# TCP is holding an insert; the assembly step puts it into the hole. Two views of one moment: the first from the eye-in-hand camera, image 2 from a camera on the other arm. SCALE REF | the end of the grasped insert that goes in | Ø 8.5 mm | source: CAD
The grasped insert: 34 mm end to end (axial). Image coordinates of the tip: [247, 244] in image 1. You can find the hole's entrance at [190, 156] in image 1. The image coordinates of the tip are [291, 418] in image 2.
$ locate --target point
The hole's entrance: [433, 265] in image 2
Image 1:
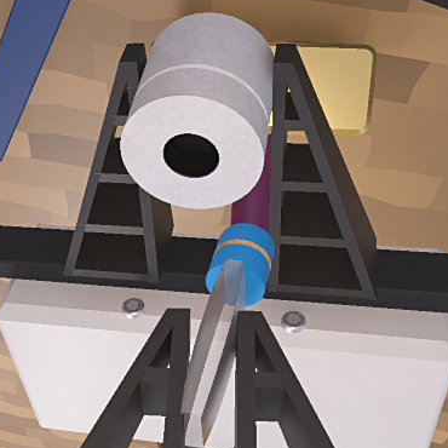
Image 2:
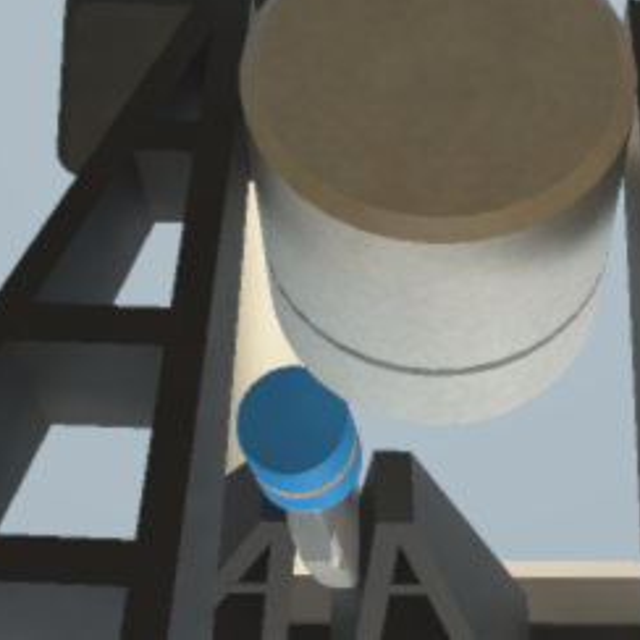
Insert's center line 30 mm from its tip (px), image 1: [199, 404]
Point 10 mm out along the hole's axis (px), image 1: [180, 199]
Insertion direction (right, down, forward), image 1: [0.20, -0.76, 0.62]
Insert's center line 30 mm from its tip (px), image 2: [340, 531]
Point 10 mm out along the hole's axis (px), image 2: [432, 332]
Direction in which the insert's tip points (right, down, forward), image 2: [-0.12, -0.58, -0.80]
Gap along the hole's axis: 13 mm
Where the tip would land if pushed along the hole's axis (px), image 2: [280, 339]
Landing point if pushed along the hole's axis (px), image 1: [256, 187]
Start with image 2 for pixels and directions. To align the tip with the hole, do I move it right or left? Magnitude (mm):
Right, 11 mm
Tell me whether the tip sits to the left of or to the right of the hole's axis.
Left
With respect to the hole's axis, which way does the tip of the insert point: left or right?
Left
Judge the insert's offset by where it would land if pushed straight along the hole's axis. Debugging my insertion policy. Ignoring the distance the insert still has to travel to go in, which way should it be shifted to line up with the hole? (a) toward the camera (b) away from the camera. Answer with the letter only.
b
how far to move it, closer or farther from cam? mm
farther, 5 mm
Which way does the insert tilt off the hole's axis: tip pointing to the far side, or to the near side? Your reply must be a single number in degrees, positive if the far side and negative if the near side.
-5
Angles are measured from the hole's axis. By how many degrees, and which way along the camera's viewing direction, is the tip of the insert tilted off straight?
5° toward the camera
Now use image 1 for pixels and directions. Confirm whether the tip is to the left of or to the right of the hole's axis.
Right
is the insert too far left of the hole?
no
